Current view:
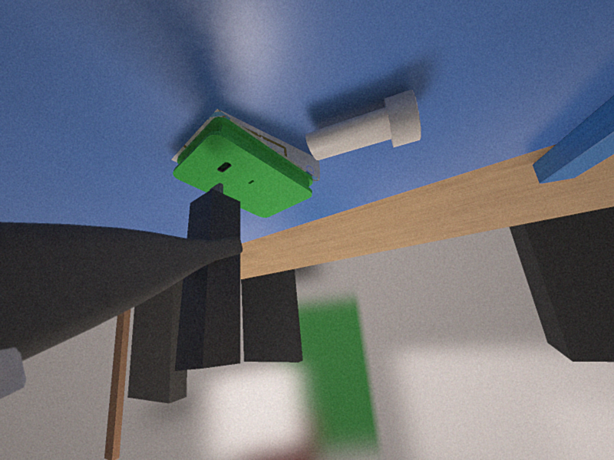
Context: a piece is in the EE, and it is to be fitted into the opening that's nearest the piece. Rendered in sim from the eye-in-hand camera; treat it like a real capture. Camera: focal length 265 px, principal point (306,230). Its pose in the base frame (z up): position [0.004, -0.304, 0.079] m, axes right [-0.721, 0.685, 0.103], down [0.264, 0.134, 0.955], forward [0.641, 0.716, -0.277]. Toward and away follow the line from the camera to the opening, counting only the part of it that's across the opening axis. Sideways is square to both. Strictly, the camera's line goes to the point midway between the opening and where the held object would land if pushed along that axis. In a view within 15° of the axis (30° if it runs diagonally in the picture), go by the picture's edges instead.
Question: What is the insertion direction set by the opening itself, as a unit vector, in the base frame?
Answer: [0.00, 0.22, -0.98]

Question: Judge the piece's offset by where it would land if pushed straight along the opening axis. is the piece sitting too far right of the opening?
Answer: no

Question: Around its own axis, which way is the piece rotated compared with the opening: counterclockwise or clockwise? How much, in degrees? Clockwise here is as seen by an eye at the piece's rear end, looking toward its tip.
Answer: 7.1° clockwise

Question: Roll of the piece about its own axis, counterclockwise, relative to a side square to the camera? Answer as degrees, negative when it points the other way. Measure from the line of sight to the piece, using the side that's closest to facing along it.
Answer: -34.8

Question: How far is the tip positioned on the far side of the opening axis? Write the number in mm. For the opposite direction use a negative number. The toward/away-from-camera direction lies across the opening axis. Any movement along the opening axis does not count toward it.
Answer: -0.4

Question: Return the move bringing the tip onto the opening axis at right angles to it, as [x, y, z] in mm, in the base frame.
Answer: [-0.1, 1.4, 0.3]

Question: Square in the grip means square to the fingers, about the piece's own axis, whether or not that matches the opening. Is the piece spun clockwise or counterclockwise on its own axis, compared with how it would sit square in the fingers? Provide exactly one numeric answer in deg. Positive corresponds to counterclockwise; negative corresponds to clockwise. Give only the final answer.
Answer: 17.6

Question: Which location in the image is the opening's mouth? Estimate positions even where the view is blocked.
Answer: (224,167)

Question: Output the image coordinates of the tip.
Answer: (216,186)

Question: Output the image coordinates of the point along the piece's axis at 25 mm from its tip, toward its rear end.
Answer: (214,238)

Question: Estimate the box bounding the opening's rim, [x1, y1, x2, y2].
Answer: [216, 161, 231, 172]

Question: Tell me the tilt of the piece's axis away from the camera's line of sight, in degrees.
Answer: 56.5

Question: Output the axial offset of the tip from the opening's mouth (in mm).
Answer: 11.6

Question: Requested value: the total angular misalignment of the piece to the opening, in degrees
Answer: 8.5
